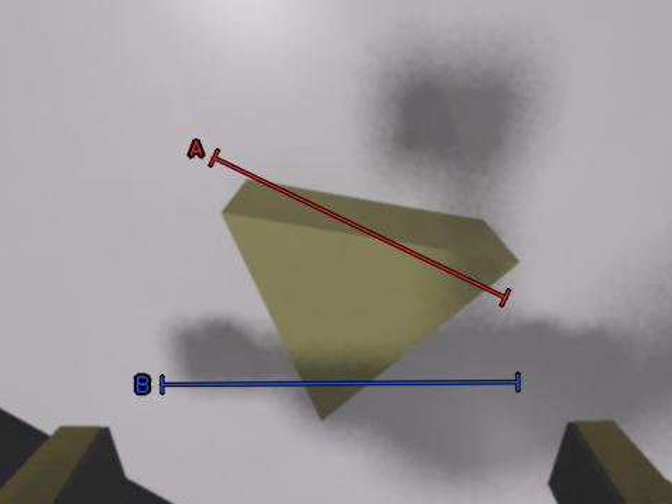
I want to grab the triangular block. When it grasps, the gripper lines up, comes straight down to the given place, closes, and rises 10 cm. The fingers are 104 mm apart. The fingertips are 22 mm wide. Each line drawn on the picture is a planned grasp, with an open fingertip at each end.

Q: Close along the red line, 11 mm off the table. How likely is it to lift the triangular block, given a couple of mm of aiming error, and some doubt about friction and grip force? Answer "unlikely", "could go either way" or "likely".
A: likely
